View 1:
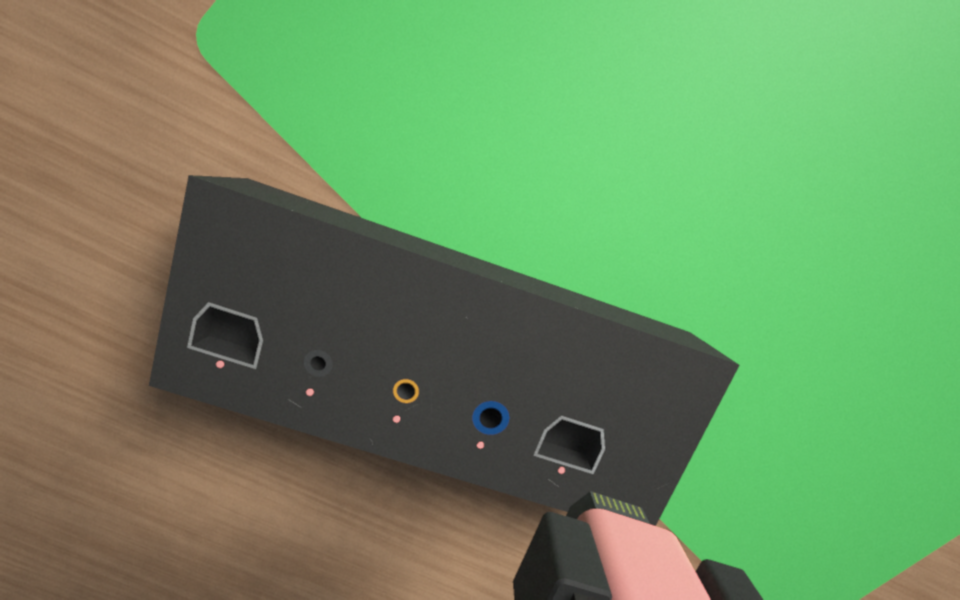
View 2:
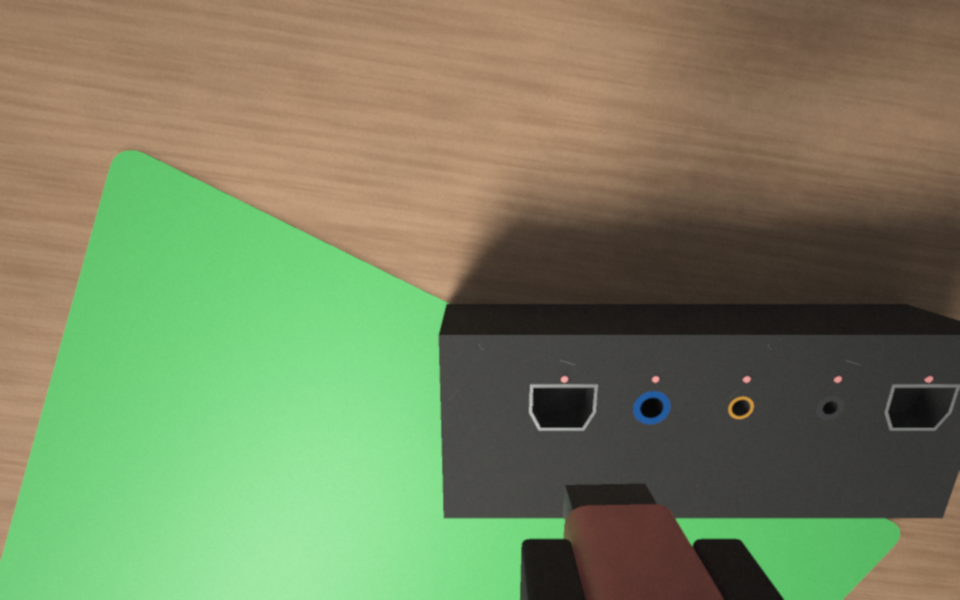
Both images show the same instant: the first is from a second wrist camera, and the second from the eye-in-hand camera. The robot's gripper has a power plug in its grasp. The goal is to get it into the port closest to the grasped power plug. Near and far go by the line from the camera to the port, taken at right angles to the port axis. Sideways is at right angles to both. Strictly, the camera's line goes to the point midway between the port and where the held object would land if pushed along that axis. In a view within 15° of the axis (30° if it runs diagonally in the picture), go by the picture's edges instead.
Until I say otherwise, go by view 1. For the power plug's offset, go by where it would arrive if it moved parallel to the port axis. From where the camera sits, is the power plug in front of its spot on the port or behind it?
in front
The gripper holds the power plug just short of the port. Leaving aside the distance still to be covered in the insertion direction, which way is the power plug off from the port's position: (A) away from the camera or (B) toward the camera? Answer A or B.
B
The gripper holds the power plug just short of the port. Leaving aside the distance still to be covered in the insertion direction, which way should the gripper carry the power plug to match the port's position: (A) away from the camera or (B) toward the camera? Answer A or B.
A
